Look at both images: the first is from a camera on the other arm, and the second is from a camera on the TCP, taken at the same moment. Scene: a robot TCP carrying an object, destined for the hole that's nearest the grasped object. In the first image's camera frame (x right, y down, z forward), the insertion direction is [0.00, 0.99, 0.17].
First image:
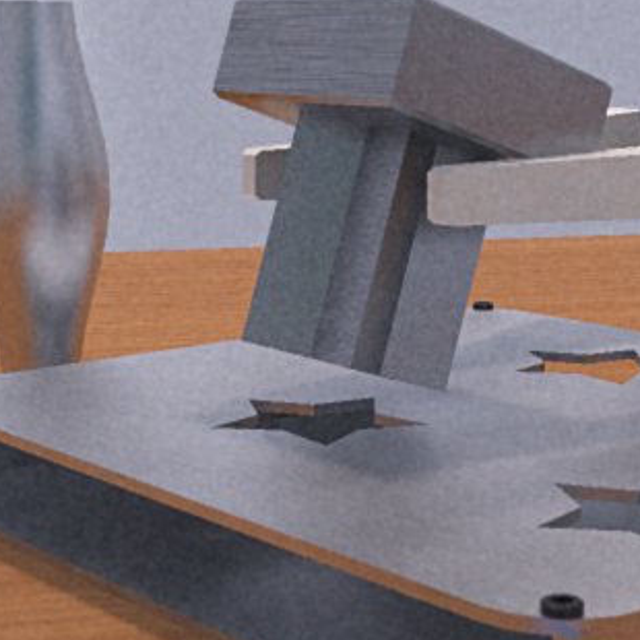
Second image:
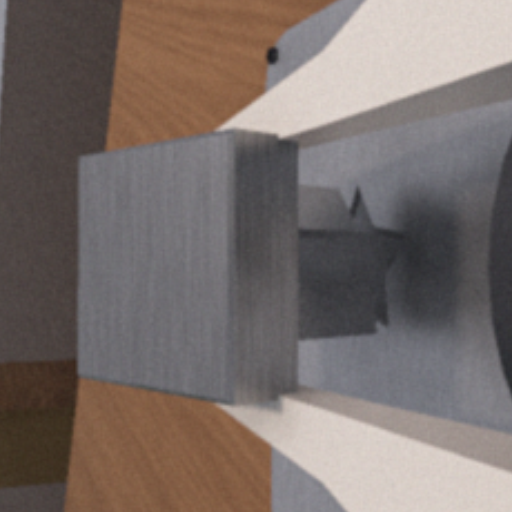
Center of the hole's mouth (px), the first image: [317, 418]
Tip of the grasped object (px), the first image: [340, 366]
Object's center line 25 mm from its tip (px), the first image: [375, 230]
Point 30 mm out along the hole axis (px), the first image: [317, 250]
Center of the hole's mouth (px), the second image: [358, 263]
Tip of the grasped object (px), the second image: [338, 267]
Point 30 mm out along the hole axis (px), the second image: [253, 263]
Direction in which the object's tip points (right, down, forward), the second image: [0.78, 0.00, 0.63]
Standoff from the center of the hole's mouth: 9 mm
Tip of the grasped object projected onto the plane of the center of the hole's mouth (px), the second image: [369, 267]
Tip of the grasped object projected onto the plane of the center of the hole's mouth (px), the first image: [340, 415]

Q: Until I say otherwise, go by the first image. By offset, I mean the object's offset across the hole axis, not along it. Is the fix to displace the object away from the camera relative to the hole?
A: No

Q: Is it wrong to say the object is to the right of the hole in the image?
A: No

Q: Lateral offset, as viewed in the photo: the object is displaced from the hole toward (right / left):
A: Right

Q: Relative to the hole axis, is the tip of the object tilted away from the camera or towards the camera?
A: Towards

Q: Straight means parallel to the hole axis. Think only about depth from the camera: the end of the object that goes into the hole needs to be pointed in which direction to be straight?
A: Away from the camera

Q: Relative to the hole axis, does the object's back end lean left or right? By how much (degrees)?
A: 14 degrees right

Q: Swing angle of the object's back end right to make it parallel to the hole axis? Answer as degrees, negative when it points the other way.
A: -14

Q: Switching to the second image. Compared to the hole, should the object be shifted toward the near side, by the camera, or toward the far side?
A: Toward the far side, 4 mm.

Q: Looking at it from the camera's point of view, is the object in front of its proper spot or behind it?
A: front

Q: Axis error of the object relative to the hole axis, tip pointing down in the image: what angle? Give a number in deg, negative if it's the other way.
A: 0
